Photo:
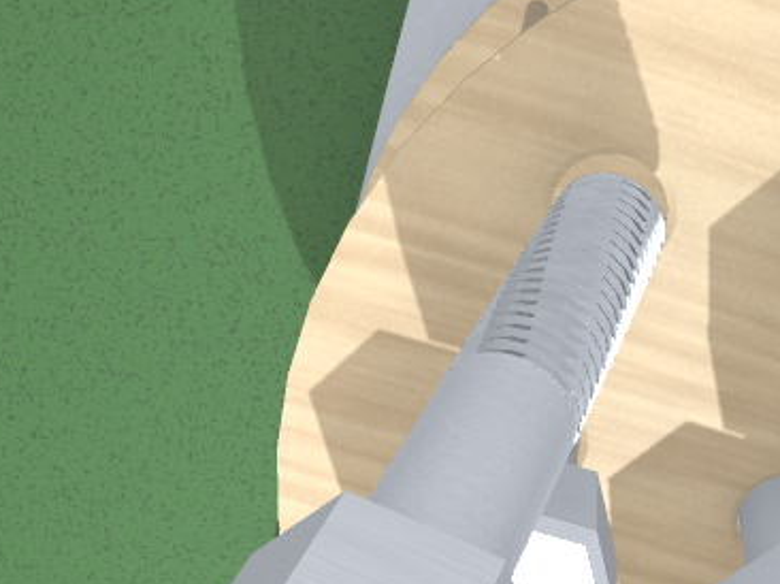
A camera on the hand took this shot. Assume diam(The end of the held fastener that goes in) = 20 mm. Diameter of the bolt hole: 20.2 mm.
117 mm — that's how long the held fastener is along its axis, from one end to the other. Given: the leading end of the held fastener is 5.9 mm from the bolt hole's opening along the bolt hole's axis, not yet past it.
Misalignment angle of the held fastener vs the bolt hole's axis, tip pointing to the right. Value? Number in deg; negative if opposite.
15
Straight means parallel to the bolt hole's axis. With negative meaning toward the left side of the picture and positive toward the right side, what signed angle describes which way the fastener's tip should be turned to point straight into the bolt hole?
-15°
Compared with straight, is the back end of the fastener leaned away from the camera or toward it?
Away from the camera
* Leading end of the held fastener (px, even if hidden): (610, 222)
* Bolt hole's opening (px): (610, 210)
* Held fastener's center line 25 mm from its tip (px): (571, 294)
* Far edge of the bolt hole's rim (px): (612, 263)
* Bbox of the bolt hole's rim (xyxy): [552, 155, 667, 263]
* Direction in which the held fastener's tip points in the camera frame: [0.38, -0.65, 0.66]
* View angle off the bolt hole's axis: 20°
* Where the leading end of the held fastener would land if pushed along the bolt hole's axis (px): (609, 210)
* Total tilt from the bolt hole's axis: 16°
